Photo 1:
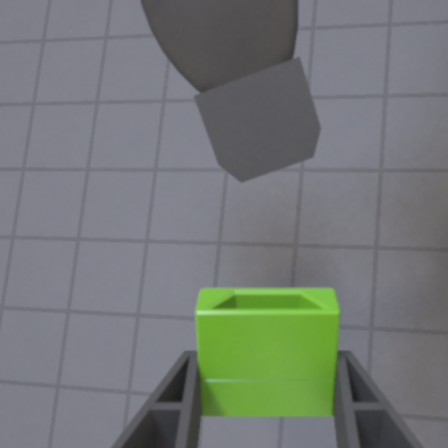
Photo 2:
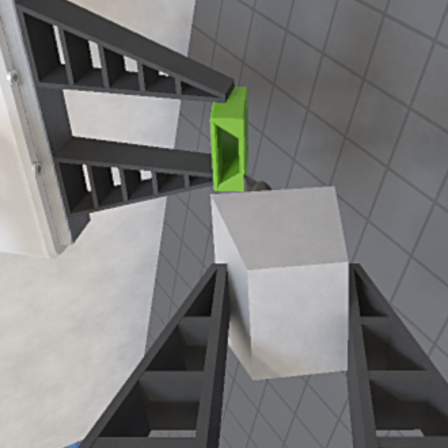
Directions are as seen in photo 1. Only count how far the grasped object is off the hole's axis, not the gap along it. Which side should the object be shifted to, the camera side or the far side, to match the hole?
The camera side, 8.6 mm.
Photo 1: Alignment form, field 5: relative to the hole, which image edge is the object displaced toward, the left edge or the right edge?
Right edge
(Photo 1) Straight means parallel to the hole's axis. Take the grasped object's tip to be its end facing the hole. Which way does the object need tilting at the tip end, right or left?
Left
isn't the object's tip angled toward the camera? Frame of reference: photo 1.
yes
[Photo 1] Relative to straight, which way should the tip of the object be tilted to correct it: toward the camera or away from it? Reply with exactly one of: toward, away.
away
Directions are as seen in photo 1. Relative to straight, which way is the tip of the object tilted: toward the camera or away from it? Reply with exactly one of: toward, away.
toward
